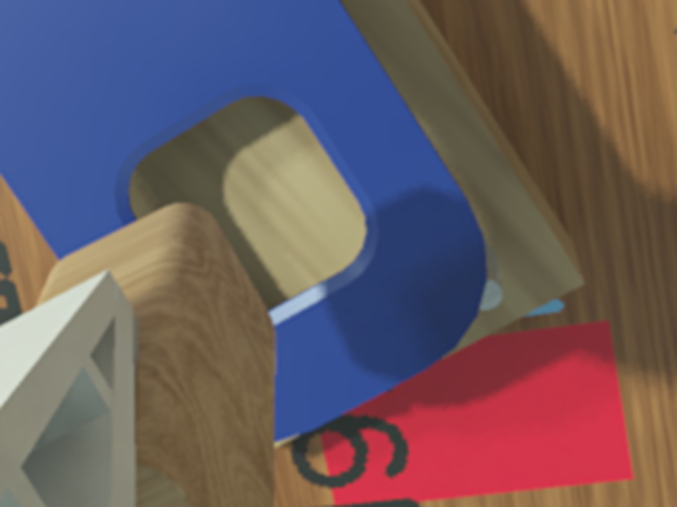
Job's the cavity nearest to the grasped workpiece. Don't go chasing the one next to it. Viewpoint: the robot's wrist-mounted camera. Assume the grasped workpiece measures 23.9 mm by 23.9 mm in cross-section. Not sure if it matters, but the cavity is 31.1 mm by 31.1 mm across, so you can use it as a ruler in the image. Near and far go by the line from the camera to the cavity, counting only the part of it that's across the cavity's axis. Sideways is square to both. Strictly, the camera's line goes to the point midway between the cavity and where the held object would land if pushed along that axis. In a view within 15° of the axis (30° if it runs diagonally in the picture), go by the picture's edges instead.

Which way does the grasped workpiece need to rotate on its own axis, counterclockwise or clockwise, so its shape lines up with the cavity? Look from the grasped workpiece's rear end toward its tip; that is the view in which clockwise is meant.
counterclockwise
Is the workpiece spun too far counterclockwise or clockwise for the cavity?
Clockwise
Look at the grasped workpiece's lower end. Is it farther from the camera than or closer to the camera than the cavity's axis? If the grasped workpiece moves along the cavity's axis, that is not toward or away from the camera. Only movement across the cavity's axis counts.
farther
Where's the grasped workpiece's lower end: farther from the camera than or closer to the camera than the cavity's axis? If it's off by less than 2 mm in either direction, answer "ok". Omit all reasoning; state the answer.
farther
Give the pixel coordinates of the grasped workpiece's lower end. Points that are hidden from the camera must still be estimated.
[161, 308]
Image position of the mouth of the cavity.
[244, 213]
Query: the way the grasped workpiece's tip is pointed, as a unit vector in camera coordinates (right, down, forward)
[0.06, -0.26, 0.96]
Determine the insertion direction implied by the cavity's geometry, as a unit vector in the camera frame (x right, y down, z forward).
[0.16, -0.23, 0.96]
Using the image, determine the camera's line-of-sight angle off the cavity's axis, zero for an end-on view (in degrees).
19°
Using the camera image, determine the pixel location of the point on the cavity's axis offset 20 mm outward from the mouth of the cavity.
[226, 258]
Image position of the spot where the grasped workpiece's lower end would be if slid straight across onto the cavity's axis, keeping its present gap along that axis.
[207, 302]
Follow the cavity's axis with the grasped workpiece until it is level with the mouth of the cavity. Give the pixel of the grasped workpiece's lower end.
[206, 219]
